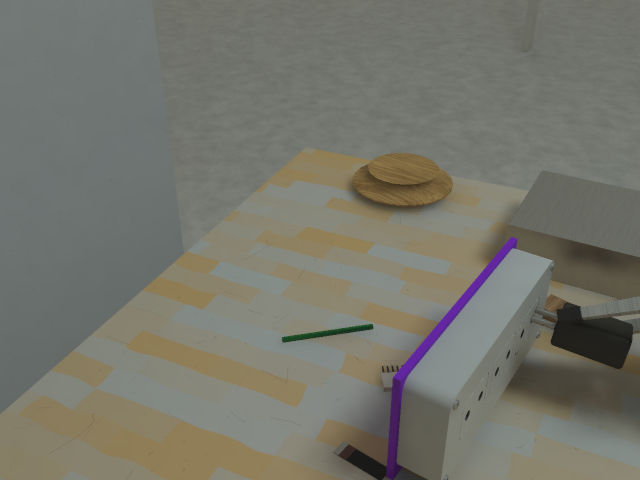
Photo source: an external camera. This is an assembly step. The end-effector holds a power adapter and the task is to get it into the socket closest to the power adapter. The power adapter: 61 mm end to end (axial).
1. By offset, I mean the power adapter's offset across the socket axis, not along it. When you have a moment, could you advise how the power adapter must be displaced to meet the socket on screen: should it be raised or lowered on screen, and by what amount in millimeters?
Lowered, 9.2 mm
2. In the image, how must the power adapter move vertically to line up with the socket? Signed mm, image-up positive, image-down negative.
-9.2 mm
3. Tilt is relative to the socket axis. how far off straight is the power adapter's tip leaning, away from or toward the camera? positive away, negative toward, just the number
-8.1°
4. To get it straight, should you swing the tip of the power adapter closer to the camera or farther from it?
farther
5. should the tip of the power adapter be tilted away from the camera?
yes
